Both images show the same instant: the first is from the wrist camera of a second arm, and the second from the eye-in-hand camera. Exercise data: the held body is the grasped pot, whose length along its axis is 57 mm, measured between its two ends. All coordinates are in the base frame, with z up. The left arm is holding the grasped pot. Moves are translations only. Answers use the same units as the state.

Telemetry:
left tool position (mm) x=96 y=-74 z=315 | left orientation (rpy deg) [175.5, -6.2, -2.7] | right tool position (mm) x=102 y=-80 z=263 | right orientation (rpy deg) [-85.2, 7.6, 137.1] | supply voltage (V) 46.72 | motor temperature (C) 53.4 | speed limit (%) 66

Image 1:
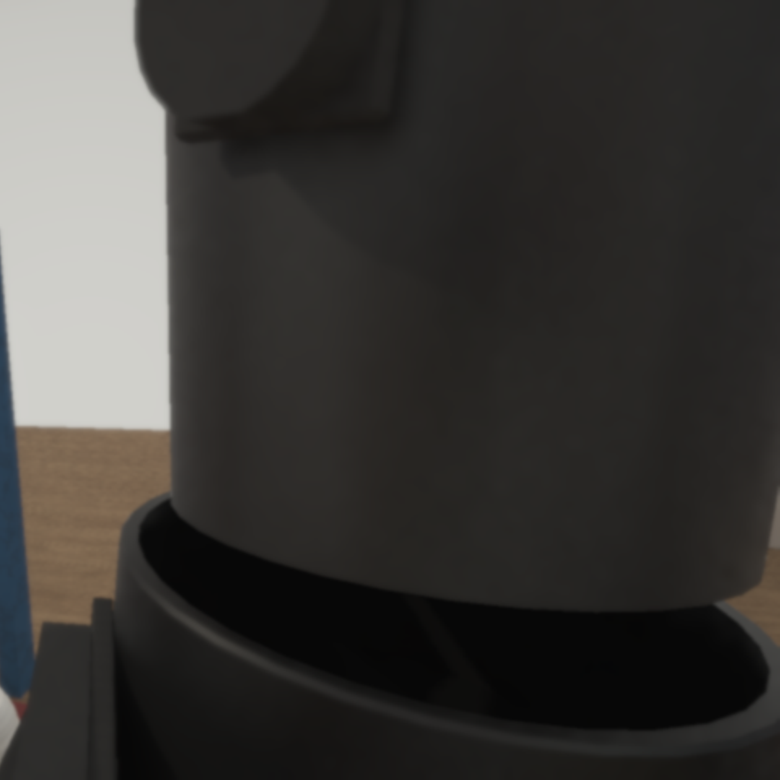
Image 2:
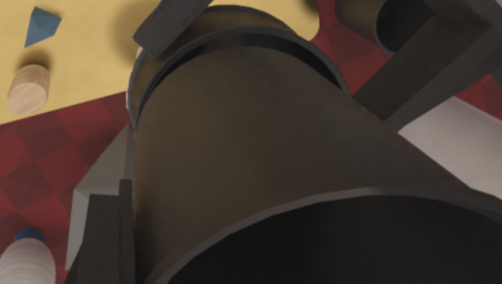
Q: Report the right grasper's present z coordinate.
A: 263 mm
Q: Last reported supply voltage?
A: 46.72 V
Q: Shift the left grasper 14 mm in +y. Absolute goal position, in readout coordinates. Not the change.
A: x=96 y=-60 z=315
